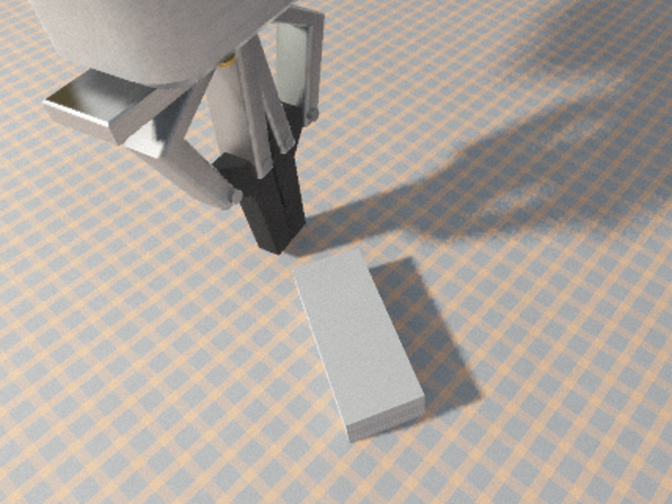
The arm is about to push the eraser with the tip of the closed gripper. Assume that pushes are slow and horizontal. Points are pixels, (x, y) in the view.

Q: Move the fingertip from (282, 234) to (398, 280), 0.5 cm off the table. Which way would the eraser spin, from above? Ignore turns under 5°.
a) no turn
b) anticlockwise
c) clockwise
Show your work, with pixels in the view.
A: In the view, it goes mostly right.
The center of mass is at (354, 337).
The push's line passes above the center of mass.
Pushing right, above the center of mass, turns it clockwise.
Answer: c
